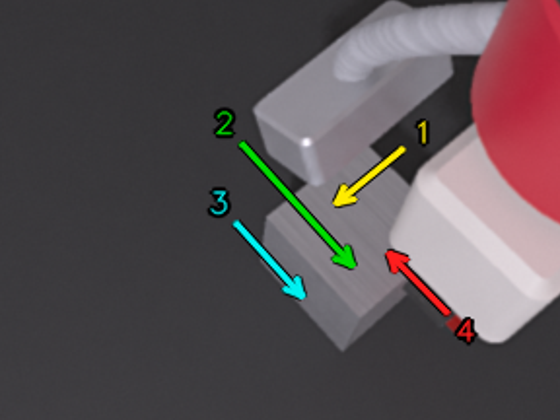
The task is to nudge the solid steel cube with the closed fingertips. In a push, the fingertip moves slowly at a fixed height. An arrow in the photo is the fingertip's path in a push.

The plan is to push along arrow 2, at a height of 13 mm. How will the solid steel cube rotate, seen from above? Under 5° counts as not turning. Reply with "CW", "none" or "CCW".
none
